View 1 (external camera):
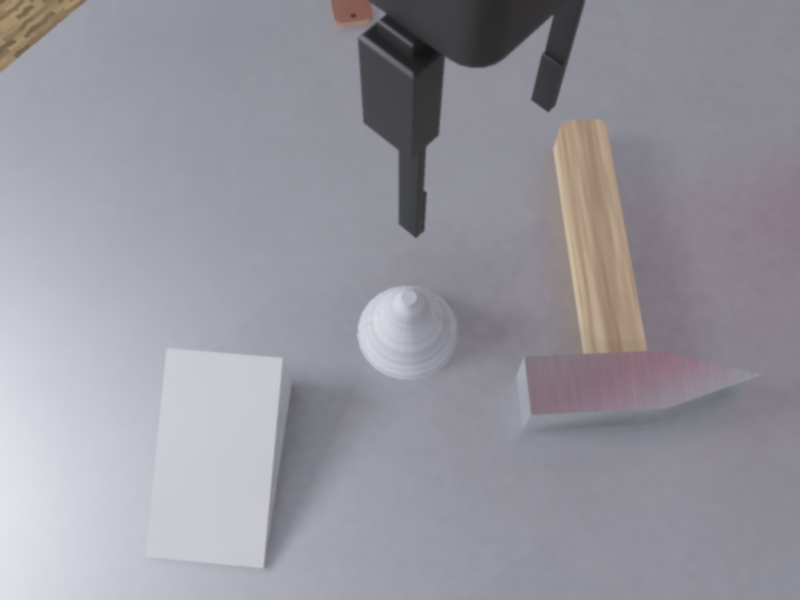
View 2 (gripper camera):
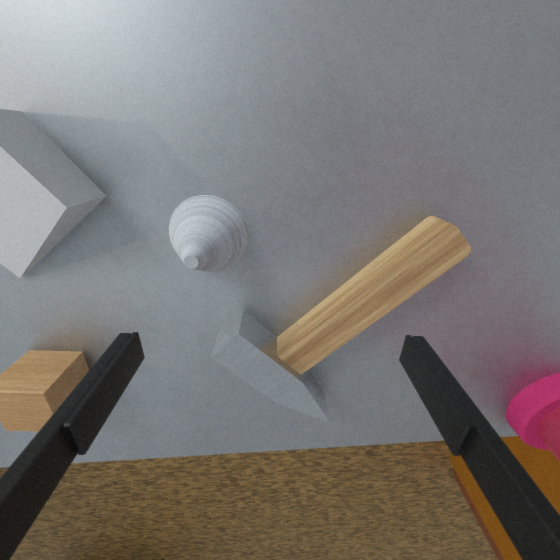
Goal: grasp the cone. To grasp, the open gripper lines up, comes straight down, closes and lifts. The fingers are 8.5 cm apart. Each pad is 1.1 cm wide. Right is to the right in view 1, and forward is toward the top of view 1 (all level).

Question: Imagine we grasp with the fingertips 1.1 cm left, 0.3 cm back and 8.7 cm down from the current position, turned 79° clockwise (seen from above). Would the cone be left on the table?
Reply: Yes
